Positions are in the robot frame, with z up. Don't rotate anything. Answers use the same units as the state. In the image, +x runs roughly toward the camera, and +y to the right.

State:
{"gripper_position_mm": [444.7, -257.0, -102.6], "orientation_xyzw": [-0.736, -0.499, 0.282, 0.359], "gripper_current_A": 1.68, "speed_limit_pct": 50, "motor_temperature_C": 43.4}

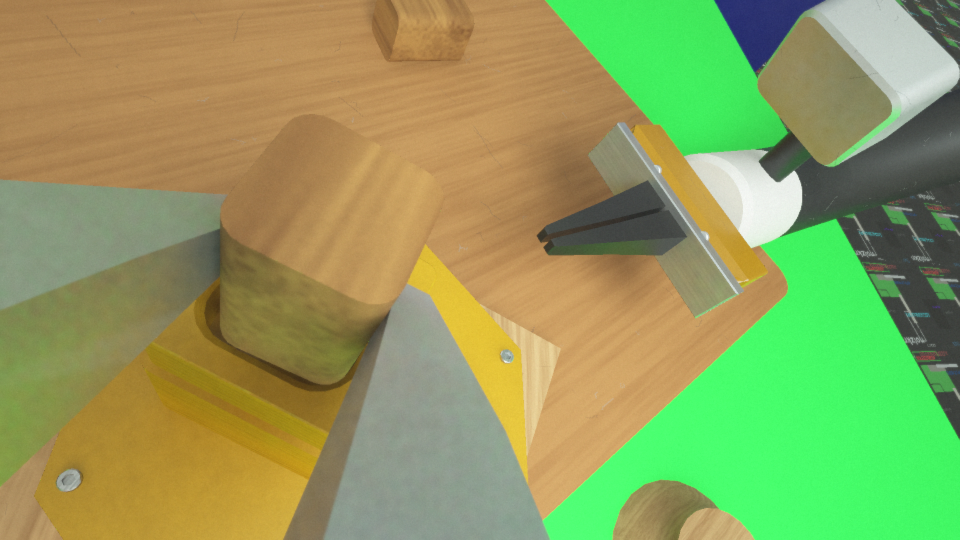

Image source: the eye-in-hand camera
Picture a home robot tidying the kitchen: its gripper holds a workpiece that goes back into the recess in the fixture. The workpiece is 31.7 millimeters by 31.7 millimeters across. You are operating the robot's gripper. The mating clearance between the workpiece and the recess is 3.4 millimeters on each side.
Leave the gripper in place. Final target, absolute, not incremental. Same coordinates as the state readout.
[444.7, -257.0, -102.6]
